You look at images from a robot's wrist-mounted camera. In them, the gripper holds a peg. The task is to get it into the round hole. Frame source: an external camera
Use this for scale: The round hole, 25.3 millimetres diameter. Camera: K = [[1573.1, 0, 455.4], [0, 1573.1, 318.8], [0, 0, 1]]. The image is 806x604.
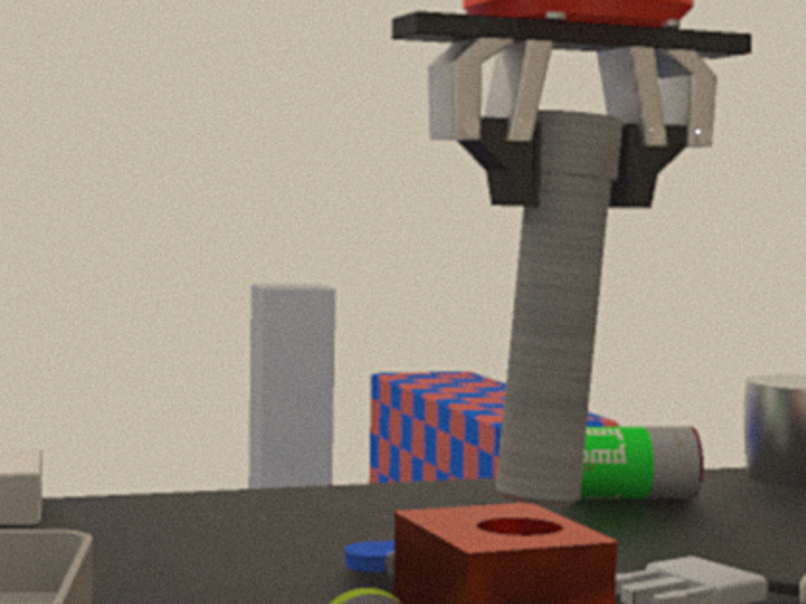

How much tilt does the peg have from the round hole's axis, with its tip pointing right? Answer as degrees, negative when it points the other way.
-4.0
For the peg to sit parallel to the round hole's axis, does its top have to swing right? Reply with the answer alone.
no
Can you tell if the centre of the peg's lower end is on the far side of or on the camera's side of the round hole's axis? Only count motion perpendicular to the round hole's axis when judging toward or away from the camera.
camera's side
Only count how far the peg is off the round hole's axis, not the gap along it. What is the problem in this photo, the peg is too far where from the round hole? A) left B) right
B
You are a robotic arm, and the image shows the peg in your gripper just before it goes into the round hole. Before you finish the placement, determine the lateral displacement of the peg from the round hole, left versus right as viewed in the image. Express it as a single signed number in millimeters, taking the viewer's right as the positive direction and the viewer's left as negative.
+4.7 mm
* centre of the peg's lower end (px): (536, 499)
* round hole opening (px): (519, 526)
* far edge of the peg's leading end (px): (536, 493)
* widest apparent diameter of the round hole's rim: 87 px
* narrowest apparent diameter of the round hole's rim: 19 px
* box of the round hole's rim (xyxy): [475, 517, 563, 536]
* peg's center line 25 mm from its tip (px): (545, 410)
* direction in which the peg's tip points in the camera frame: [-0.09, 0.99, 0.05]
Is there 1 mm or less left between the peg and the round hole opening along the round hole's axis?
no
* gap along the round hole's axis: 10.8 mm
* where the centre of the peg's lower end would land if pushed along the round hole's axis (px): (535, 537)
